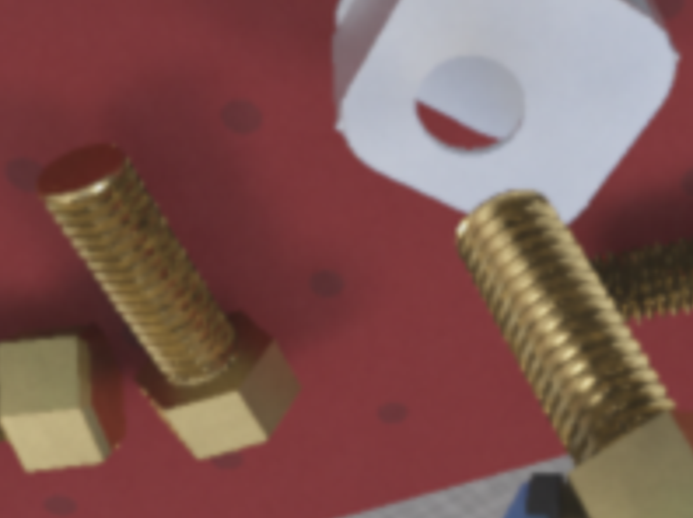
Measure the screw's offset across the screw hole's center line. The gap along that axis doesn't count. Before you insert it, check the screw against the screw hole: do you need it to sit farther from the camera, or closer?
Closer
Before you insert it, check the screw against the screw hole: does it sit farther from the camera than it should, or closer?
Farther
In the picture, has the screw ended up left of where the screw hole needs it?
No
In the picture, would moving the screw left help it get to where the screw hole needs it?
Yes
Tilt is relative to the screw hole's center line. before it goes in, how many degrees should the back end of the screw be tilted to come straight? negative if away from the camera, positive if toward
+16°
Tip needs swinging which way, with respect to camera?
Away from the camera.
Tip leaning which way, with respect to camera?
Toward the camera.
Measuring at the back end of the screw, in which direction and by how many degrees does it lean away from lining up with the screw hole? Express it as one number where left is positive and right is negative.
-15°
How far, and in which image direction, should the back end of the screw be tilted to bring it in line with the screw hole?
15° to the left
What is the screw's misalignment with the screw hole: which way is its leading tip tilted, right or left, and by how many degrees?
Left, 15 degrees
